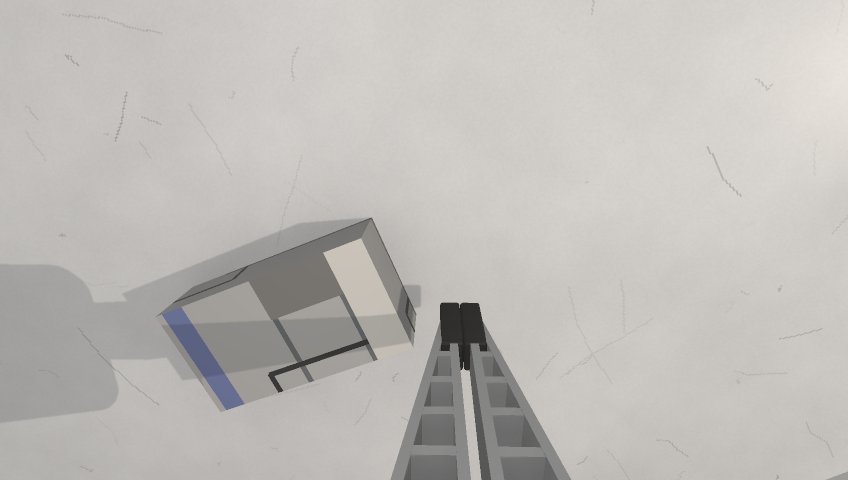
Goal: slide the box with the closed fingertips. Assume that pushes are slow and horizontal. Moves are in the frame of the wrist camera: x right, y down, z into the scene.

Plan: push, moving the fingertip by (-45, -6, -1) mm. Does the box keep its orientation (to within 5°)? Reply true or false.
false

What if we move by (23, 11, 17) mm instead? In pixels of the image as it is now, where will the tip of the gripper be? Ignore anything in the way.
(519, 336)

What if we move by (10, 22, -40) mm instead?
(518, 441)

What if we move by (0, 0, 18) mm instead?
(455, 305)

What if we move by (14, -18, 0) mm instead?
(502, 257)

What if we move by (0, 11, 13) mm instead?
(456, 337)
